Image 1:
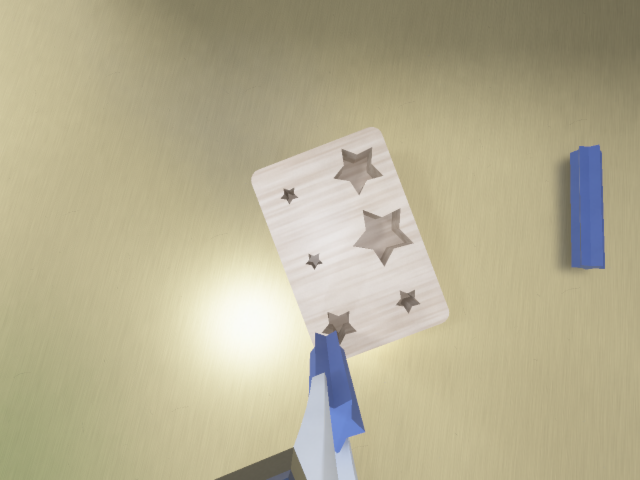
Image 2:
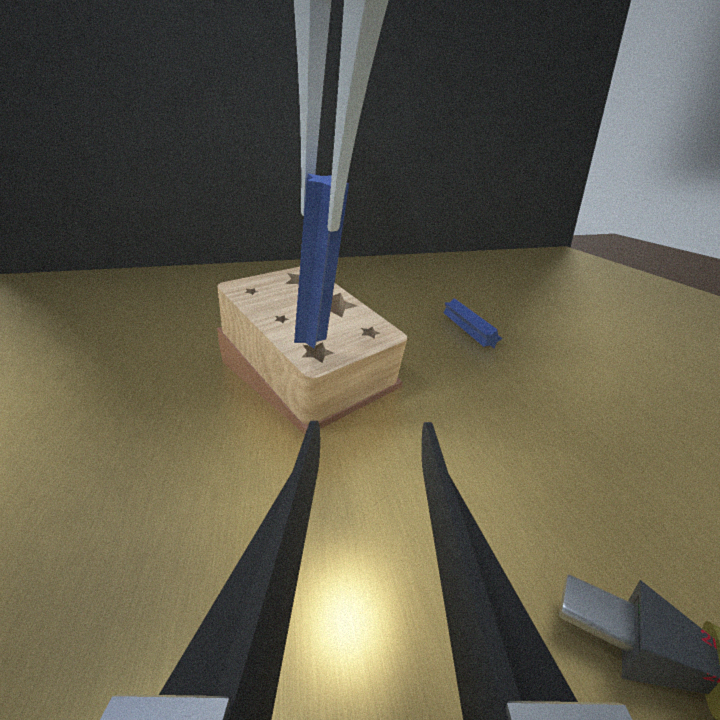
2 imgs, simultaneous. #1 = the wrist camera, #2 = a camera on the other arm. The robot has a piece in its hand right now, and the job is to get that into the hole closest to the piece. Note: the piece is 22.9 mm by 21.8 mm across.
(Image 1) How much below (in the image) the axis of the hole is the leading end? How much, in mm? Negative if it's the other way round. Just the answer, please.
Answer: 8

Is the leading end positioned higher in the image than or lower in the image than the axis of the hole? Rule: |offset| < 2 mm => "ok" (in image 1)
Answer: Lower

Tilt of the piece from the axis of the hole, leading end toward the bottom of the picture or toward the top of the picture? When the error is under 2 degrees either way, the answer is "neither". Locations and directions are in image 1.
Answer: neither

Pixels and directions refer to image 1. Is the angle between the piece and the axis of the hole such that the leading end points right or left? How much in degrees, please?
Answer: 2 degrees left

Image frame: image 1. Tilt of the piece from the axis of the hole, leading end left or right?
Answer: Left
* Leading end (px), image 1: (326, 345)
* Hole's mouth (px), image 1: (339, 326)
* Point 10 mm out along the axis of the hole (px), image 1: (339, 329)
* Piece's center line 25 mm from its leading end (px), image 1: (328, 358)
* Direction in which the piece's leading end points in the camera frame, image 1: [-0.02, -0.02, 1.00]
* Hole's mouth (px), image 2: (316, 351)
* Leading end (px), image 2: (308, 337)
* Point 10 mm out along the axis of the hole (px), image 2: (317, 341)
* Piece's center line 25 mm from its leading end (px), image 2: (312, 306)
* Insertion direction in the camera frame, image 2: [-0.15, 0.78, 0.61]
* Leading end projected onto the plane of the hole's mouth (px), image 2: (307, 360)
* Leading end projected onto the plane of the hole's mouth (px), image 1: (326, 337)
